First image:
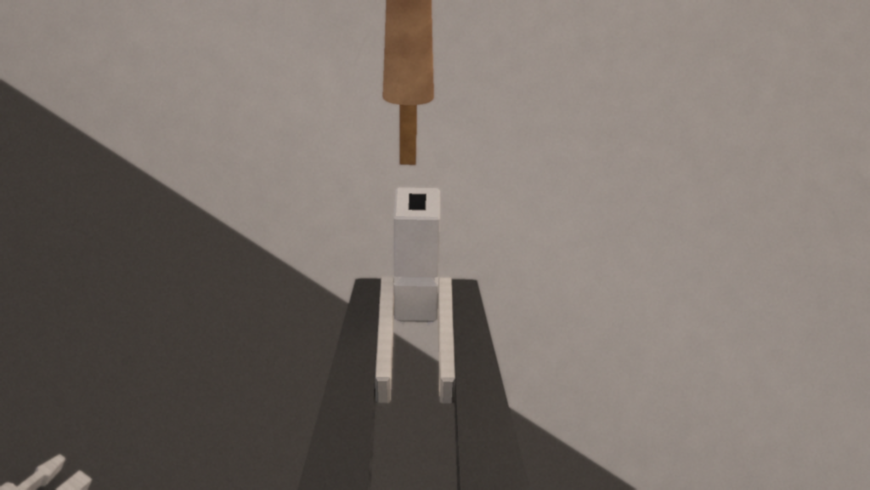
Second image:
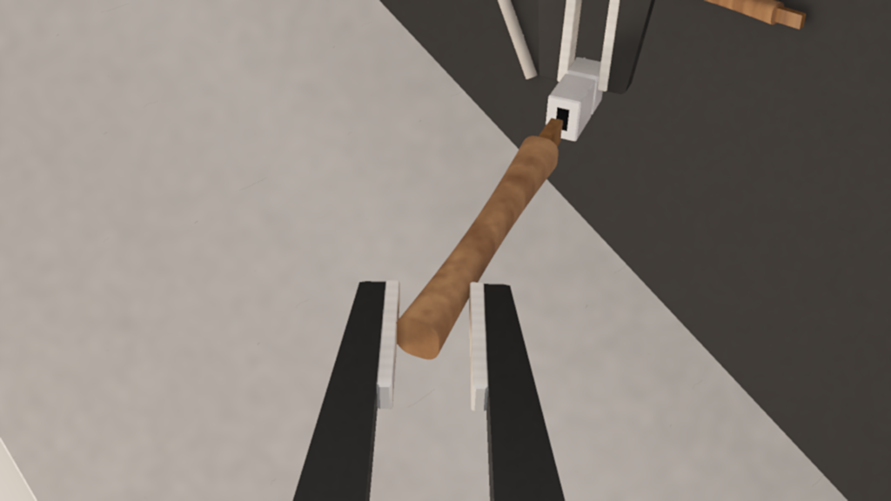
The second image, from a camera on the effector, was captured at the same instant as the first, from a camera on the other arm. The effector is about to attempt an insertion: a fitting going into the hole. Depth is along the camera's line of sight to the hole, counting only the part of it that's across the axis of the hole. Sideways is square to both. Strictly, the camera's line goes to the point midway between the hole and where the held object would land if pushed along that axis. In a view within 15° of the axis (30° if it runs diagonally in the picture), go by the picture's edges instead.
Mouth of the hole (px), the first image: (417, 201)
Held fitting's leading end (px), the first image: (408, 157)
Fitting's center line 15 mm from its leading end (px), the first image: (408, 72)
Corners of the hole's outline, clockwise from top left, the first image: (408, 193), (426, 193), (426, 210), (408, 210)
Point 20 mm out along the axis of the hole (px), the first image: (418, 96)
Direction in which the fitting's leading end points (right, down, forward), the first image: [-0.02, 0.84, 0.54]
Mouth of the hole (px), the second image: (562, 119)
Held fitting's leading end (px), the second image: (556, 129)
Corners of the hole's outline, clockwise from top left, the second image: (557, 106), (569, 109), (567, 131), (554, 128)
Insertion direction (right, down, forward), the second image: [0.40, -0.57, 0.72]
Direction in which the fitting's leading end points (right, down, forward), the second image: [0.40, -0.57, 0.72]
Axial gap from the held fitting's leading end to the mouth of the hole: 10.4 mm
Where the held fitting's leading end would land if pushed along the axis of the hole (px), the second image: (569, 108)
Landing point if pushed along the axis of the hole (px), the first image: (407, 211)
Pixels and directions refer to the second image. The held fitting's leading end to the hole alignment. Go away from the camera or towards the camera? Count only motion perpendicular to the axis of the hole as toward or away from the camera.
Away
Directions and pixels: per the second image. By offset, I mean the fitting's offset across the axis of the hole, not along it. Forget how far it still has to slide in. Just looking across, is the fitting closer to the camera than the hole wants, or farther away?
closer
